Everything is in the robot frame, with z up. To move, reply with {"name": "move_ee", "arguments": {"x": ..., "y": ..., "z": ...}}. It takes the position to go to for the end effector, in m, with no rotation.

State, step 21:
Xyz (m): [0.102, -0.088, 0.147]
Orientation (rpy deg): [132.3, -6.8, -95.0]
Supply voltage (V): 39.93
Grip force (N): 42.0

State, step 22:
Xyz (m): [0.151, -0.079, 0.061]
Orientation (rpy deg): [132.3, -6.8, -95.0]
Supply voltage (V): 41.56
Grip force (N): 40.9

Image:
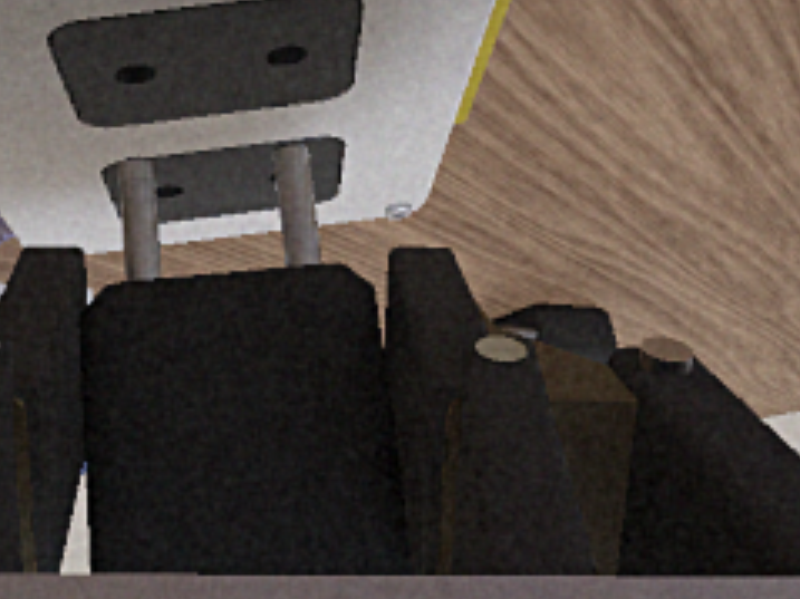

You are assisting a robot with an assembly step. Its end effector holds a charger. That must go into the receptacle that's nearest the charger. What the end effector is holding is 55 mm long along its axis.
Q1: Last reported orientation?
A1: [132.3, -6.8, -95.0]

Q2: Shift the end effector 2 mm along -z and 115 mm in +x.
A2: {"name": "move_ee", "arguments": {"x": 0.266, "y": -0.079, "z": 0.059}}

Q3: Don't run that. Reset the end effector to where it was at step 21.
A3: {"name": "move_ee", "arguments": {"x": 0.102, "y": -0.088, "z": 0.147}}
